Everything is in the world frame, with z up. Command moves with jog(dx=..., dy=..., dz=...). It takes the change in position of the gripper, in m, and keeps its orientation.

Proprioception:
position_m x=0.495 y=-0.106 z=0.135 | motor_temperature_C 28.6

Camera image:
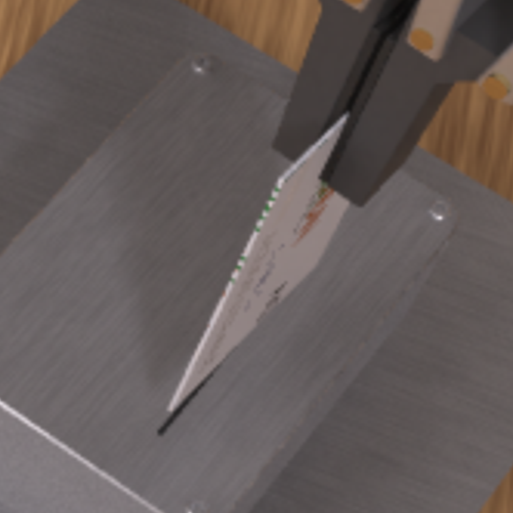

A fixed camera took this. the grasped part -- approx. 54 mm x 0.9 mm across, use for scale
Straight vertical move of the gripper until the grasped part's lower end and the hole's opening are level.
jog(dx=0.000, dy=0.000, dz=-0.011)
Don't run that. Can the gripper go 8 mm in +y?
jog(dx=0.000, dy=0.008, dz=0.000)
